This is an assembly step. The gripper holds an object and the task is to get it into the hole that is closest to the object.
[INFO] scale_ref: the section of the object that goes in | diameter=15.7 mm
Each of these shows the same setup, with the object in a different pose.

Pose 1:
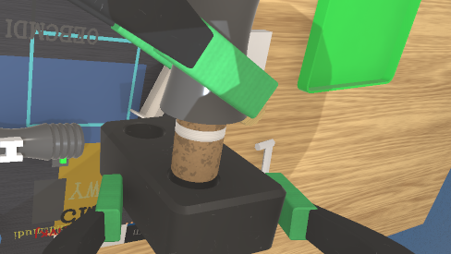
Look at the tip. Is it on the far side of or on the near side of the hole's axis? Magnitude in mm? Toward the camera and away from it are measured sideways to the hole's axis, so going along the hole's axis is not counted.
0 mm
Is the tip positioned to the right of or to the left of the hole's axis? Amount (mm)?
0 mm
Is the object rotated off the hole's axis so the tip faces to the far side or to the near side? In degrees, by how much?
0°
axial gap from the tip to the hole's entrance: 2 mm

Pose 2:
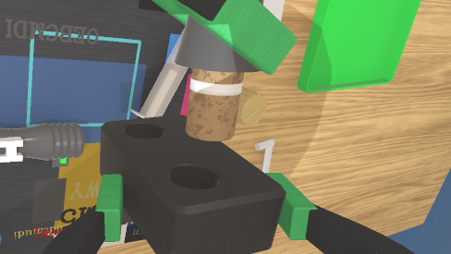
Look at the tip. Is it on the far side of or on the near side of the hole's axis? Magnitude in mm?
3 mm to the far side
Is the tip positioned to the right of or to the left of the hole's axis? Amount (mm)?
3 mm right
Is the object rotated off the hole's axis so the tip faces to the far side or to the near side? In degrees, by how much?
5° to the near side
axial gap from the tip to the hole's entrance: 14 mm

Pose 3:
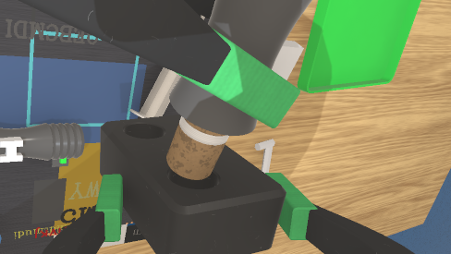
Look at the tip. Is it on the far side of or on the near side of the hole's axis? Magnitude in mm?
1 mm to the near side
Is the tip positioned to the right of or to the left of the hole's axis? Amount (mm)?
2 mm left
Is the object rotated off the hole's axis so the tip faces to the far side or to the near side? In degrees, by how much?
9° to the far side
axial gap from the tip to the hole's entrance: 5 mm

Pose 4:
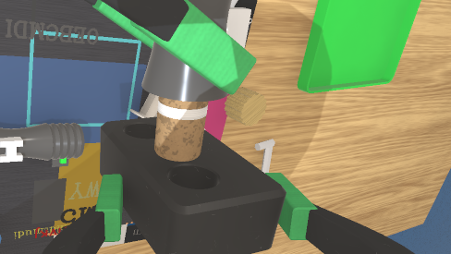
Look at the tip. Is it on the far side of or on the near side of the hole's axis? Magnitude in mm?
3 mm to the far side
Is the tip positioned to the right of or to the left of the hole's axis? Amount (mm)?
6 mm left
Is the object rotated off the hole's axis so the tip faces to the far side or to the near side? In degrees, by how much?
0°
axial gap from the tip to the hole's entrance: 7 mm

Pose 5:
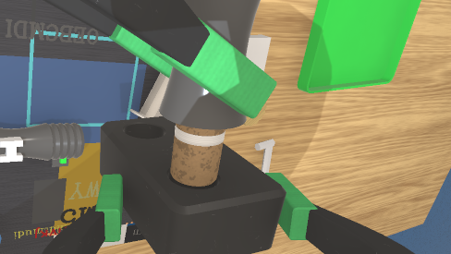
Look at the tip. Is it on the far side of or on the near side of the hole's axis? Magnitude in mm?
0 mm
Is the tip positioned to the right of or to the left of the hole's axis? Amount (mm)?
0 mm
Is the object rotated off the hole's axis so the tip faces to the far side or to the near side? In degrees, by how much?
0°
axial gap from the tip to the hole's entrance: 0 mm
